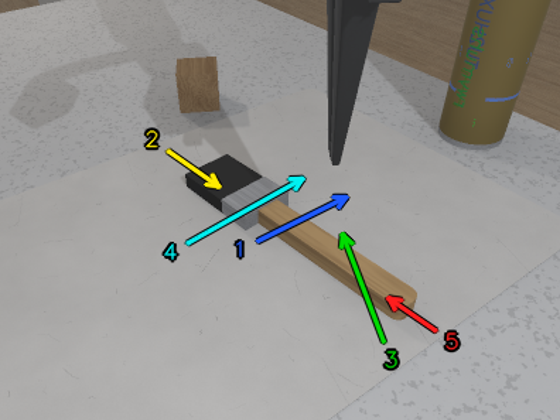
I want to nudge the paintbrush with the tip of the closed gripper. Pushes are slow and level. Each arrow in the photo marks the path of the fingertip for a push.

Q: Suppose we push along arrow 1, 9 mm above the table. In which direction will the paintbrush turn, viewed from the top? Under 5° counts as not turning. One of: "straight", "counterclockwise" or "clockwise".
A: counterclockwise
